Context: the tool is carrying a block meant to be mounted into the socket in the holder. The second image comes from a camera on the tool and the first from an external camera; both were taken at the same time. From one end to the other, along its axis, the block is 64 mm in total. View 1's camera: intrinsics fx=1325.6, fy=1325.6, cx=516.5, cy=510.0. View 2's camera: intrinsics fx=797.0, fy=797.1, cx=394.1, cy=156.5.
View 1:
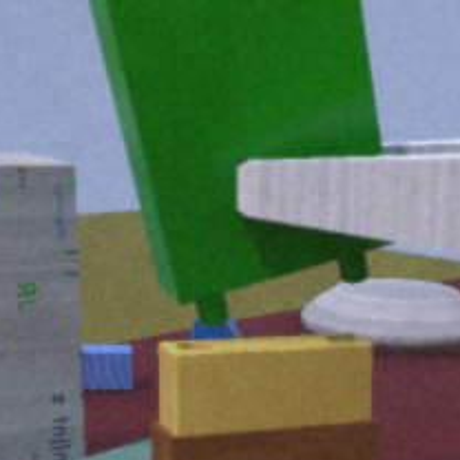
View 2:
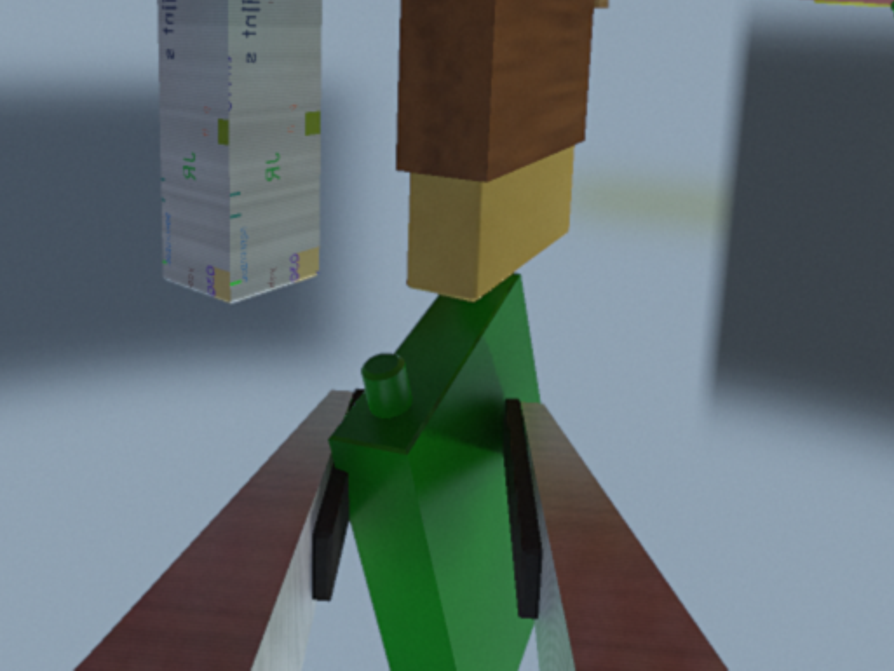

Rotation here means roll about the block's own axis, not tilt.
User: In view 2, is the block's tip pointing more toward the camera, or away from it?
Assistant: Toward
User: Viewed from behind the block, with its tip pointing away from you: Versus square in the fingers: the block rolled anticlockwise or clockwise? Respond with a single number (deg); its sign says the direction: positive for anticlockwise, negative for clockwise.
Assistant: 22
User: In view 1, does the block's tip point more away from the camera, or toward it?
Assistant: Away
